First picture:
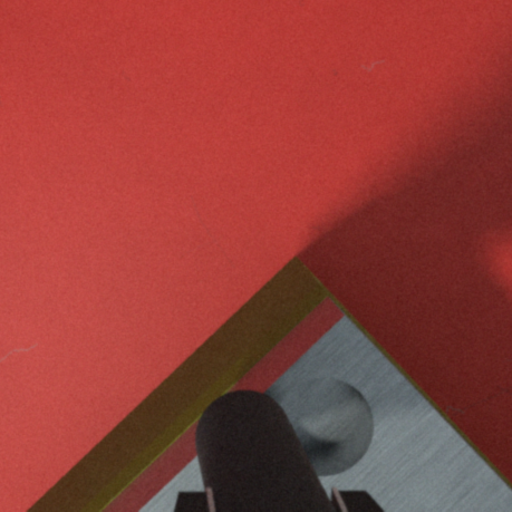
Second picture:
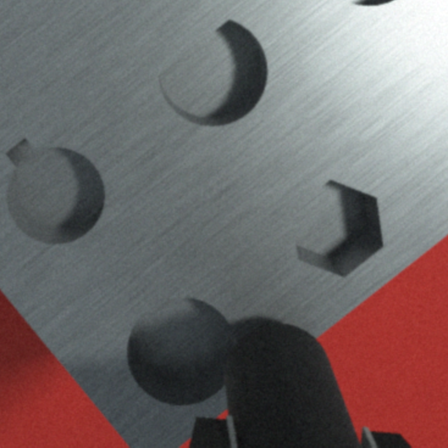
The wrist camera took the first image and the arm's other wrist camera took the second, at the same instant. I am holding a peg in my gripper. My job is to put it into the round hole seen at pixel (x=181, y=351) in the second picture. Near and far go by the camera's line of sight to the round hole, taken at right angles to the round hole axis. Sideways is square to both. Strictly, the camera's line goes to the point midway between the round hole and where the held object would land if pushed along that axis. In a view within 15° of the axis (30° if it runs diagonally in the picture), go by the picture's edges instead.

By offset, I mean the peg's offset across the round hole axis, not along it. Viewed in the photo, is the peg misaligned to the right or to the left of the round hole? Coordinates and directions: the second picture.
Right
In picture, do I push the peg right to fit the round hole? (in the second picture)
No
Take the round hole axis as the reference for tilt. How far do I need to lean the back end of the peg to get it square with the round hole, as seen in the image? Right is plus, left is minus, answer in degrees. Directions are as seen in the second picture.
2°
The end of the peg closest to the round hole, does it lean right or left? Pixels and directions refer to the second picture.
It leans right.
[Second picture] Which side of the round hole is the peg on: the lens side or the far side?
the far side
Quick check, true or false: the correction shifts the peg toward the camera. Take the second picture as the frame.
True
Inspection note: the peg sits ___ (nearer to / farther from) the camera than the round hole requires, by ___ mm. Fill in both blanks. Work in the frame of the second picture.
Farther from, 7.5 mm
